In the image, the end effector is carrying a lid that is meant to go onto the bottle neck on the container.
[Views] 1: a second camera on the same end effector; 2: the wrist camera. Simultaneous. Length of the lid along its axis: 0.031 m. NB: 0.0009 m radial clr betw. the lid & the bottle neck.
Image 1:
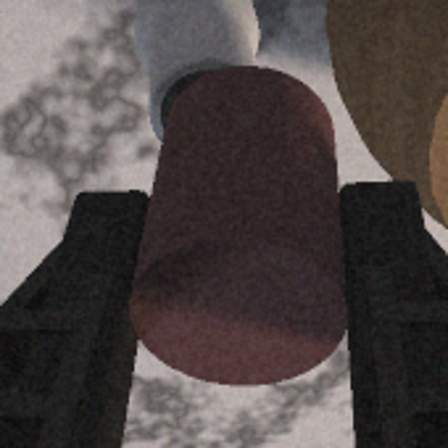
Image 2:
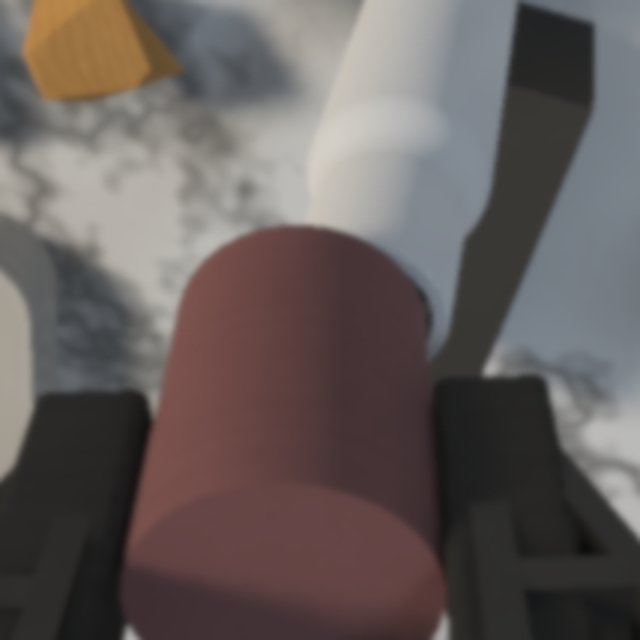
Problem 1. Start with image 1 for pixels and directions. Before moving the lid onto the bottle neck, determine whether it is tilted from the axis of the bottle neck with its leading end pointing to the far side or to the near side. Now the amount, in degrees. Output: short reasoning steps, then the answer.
If it were straight, the lid would be seen about 32° from end-on
It's seen about 35° from end-on
Its tail end leans 35 - 32 = 3° to the far side, so its leading end points to the near side
Answer: Near side, 3 deg
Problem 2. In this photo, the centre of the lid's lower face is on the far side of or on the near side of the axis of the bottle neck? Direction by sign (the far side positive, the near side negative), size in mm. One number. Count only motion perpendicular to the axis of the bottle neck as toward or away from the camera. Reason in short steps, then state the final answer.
Image 1: leading end at [249, 137], bottle neck at [208, 112]
Image 2: leading end at [301, 328], bottle neck at [363, 314]
Let g be the gap along the axis, d the offset away from image 1's camera, and s the offset to the right in image 1
s ≈ 4.6 mm
In image 1 it looks 4.0 mm out along the axis: 0.5 g + 0.86 d - 0.04 s = 4.0
In image 2 it looks 2.5 mm out along the axis: 0.64 g - 0.73 d + 0.24 s = 2.5
Solving: g = 4.6 mm, d = 2.2 mm
Answer: 2.2
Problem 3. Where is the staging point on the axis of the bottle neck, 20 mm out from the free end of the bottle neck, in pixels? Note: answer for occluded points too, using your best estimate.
[222, 201]
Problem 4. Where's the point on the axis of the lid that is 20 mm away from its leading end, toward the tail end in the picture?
[242, 242]
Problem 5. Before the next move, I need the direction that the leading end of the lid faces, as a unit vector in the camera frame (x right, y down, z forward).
[0.00, -0.57, 0.82]
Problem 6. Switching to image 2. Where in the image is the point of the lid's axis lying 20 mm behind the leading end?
[291, 484]
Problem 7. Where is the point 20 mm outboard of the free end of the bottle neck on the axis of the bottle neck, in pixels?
[324, 470]
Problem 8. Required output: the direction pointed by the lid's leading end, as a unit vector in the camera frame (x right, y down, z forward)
[0.00, -0.57, 0.82]
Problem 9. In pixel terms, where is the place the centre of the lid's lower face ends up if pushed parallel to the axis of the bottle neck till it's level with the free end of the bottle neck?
[311, 296]
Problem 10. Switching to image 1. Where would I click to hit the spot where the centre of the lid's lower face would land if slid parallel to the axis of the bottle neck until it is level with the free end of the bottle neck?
[245, 119]
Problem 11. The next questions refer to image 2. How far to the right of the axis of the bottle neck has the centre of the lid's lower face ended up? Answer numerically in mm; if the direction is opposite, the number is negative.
-5.1
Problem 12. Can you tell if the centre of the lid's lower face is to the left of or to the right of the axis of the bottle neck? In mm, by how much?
Left, 5.1 mm
